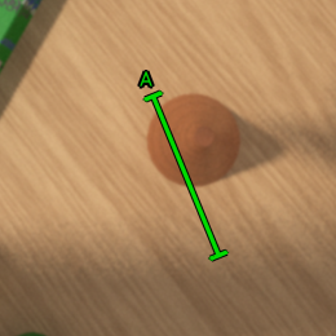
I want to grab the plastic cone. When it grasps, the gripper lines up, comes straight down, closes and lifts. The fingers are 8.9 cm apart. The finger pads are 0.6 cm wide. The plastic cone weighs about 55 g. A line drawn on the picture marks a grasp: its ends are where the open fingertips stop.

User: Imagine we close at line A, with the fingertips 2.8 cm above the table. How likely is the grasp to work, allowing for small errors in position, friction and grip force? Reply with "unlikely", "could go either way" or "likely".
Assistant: unlikely
